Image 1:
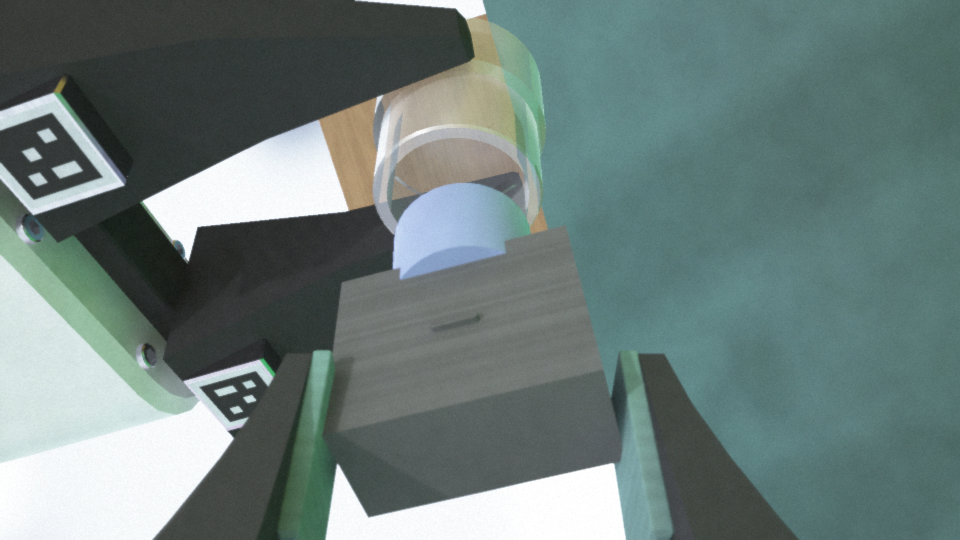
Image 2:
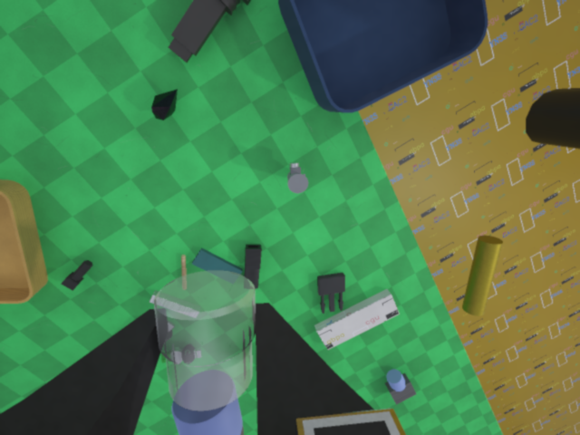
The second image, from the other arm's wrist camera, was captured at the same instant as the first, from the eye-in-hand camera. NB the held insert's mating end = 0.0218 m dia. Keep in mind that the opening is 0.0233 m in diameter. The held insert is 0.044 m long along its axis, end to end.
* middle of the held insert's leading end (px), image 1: [462, 239]
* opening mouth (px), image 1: [457, 197]
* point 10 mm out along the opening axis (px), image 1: [456, 237]
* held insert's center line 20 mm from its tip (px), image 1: [468, 317]
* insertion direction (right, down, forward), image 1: [0.00, -0.69, 0.72]
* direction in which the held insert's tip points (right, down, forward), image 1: [-0.05, -0.59, 0.81]
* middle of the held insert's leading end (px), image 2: [203, 394]
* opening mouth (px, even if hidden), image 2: [212, 376]
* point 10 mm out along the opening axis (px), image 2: [213, 400]
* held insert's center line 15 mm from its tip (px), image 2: [211, 424]
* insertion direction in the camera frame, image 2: [0.01, -0.97, -0.24]
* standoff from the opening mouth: 6.8 mm
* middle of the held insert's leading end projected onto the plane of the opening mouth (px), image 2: [202, 377]
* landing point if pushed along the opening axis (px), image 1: [463, 212]

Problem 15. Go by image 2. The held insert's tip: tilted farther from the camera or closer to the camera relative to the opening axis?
closer

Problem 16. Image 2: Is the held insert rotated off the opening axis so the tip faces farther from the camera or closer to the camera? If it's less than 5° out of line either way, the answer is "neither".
neither

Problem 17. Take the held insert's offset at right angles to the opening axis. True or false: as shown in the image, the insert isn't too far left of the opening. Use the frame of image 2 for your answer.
False

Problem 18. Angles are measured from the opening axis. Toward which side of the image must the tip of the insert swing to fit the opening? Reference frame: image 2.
Right

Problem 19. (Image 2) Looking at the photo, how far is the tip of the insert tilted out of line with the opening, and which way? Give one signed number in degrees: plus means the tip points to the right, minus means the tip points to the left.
-7.6°

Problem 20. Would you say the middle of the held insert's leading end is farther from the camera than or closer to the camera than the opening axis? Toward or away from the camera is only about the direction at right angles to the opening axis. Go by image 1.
farther

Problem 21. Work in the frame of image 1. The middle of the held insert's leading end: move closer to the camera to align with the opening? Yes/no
yes
